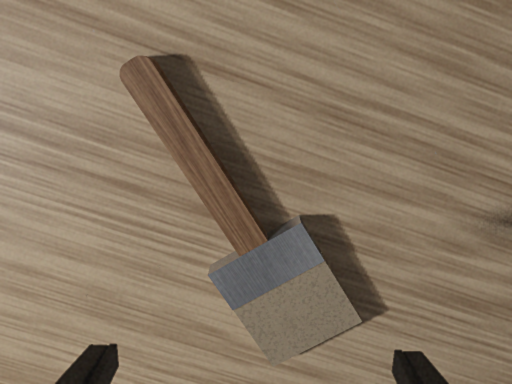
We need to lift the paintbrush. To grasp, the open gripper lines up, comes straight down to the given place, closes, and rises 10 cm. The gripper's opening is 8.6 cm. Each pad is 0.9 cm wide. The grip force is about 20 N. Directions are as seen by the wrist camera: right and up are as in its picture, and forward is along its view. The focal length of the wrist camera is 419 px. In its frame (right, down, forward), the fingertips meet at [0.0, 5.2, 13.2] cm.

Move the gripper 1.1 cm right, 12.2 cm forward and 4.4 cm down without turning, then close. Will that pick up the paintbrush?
No.
